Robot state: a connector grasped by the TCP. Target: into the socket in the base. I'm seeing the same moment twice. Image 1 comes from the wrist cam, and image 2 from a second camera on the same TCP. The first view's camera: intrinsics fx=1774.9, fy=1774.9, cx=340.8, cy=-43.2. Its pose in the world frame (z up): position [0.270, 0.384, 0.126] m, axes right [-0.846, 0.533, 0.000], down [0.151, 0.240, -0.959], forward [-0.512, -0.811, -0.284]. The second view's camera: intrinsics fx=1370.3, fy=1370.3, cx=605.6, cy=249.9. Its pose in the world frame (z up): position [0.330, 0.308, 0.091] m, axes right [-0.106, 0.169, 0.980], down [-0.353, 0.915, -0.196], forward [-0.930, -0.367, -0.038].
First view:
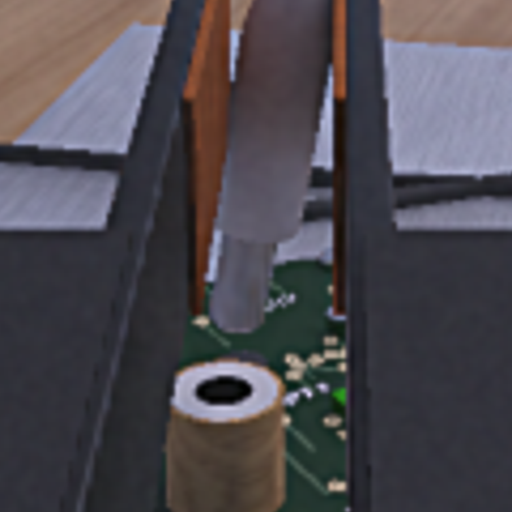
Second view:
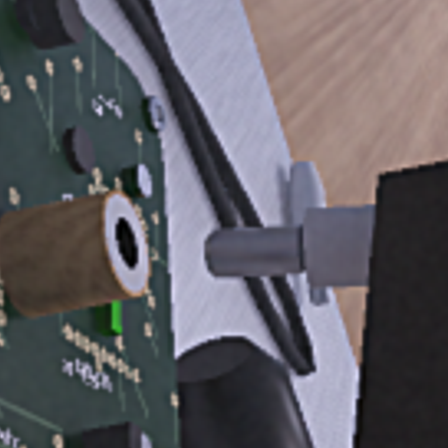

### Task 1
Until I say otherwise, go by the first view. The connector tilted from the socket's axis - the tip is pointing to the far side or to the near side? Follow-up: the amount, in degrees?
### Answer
0.2° to the near side

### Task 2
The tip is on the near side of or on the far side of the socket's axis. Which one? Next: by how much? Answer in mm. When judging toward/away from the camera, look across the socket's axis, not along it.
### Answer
3 mm to the near side

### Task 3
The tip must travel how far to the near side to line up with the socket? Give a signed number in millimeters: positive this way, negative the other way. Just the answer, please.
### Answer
-3
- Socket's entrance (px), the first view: [223, 391]
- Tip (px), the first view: [234, 323]
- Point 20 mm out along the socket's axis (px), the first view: [219, 210]
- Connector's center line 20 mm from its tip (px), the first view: [269, 136]
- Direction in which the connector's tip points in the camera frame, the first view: [-0.18, 0.95, 0.26]
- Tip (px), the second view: [208, 254]
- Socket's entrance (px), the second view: [126, 243]
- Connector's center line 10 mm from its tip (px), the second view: [300, 249]
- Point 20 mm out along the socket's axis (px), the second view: [300, 208]
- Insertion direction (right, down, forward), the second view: [-0.98, 0.20, 0.04]
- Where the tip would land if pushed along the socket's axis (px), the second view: [126, 271]
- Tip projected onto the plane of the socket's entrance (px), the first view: [236, 408]
